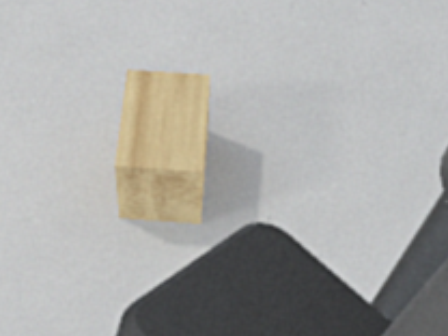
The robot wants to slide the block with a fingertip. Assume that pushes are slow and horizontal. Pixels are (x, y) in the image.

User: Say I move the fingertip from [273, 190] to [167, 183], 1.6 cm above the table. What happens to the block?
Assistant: It slides, and turns clockwise by about 40° (seen from above).
